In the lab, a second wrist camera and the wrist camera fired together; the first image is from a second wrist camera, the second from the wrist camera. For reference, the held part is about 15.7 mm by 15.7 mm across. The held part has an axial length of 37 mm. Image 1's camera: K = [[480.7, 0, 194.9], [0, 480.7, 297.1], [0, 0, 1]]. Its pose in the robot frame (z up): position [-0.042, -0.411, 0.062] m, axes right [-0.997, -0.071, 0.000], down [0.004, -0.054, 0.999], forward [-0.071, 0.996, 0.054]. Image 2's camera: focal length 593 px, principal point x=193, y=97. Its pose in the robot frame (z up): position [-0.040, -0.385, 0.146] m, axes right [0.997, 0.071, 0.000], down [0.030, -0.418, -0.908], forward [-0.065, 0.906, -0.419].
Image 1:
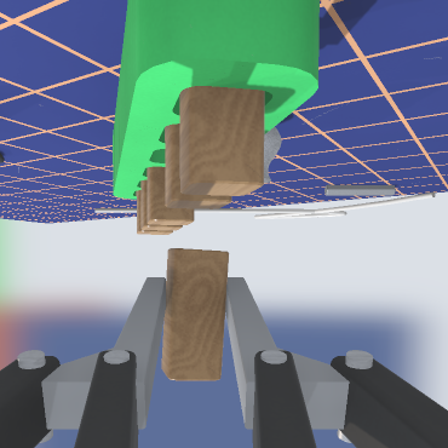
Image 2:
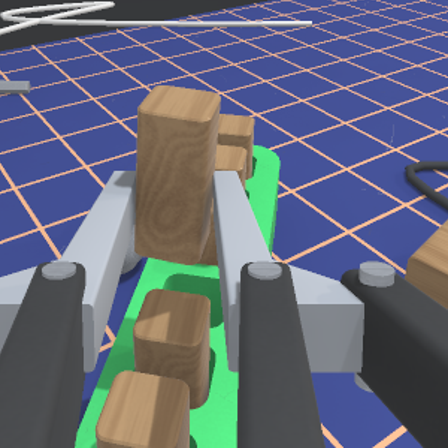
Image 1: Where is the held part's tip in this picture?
x=197, y=250
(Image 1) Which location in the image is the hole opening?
x=181, y=157
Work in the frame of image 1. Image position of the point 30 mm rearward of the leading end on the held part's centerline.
x=191, y=351
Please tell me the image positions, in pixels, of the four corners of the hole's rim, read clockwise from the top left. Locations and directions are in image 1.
x=154, y=148, x=218, y=151, x=204, y=165, x=147, y=162
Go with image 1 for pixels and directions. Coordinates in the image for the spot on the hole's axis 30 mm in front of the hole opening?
x=181, y=253
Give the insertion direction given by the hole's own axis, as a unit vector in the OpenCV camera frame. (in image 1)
[0.00, -1.00, -0.05]
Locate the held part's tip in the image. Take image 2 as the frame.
x=172, y=241
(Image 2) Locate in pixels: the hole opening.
x=193, y=299
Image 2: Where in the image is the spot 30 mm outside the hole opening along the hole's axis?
x=193, y=209
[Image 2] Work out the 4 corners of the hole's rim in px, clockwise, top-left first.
x=168, y=271, x=232, y=280, x=222, y=330, x=151, y=319
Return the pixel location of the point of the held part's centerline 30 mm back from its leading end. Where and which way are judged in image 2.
x=179, y=129
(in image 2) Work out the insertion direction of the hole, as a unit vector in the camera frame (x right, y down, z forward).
[0.00, 0.91, 0.42]
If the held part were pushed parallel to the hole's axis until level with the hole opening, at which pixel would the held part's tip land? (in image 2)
x=174, y=332
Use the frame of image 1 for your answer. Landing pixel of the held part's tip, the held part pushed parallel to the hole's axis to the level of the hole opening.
x=197, y=147
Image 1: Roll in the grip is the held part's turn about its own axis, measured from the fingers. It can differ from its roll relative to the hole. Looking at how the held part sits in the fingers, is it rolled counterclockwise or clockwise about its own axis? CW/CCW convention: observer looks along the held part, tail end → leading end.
clockwise
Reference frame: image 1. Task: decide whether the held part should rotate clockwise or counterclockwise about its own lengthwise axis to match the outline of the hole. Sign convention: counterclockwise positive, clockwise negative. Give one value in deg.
2
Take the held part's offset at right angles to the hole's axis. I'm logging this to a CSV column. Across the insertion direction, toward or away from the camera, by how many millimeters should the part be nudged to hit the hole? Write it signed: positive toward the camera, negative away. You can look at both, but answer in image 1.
-12
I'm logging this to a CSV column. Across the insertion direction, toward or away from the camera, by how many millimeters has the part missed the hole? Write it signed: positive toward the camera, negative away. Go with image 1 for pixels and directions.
12
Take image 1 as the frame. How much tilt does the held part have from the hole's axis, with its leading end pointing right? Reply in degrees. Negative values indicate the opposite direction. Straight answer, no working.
3
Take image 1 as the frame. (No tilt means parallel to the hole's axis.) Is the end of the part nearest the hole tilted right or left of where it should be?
right
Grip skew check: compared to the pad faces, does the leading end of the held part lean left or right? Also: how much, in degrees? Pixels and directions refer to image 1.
right, 3°
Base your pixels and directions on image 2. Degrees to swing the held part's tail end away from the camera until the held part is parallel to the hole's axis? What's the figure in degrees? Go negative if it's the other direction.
-1
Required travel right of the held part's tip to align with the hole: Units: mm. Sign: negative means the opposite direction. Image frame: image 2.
5
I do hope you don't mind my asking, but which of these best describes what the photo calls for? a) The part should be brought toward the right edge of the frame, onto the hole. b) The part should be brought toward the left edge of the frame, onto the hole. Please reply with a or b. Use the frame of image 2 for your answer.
a
